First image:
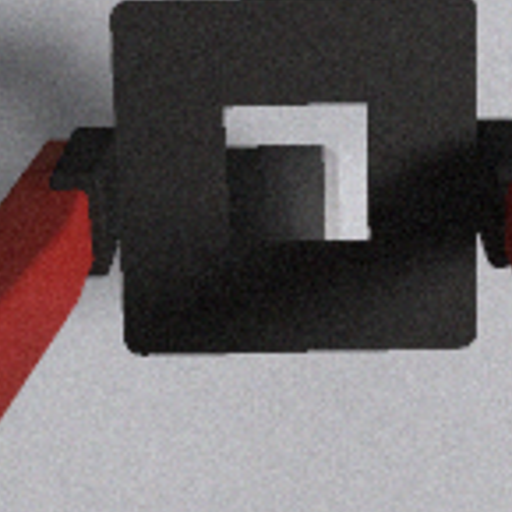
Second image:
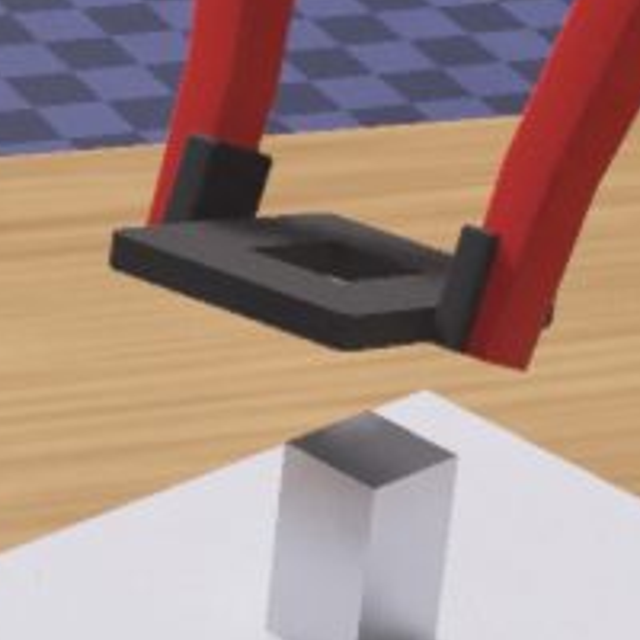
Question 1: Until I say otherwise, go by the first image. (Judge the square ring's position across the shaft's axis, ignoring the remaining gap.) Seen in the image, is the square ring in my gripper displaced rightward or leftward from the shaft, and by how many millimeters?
Rightward, 6 mm
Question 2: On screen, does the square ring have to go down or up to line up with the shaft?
Down
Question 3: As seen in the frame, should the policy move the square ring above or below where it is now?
Below
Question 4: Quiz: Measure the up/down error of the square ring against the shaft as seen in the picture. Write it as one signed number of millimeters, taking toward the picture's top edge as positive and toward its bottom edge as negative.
+4 mm
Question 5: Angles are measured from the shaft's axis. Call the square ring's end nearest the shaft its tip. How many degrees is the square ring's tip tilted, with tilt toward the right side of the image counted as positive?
-6°
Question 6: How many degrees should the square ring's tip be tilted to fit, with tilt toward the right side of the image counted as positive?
6°
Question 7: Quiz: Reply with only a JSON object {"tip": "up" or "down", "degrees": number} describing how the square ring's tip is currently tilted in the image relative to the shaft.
{"tip": "up", "degrees": 11}
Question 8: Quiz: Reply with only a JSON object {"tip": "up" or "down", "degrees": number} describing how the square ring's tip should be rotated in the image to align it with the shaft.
{"tip": "down", "degrees": 11}
